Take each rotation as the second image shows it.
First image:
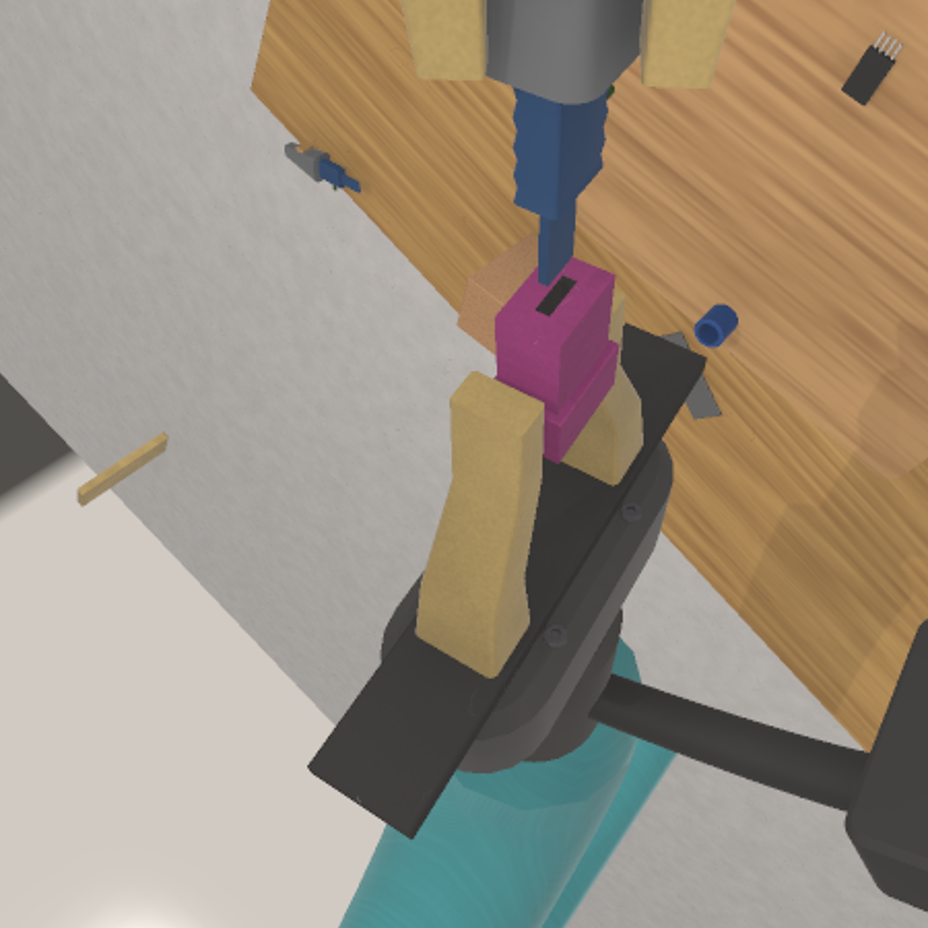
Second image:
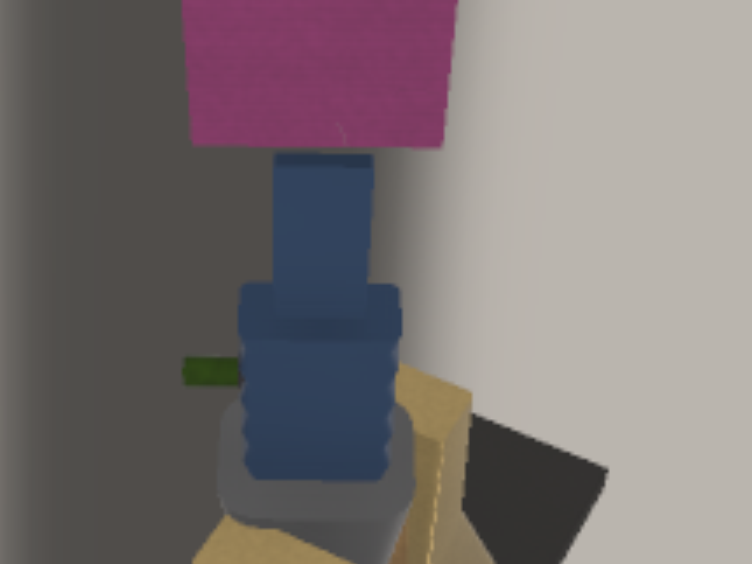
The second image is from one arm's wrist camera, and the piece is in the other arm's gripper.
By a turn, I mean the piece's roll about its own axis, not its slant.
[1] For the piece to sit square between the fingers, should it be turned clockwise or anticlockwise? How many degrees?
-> clockwise, 28°
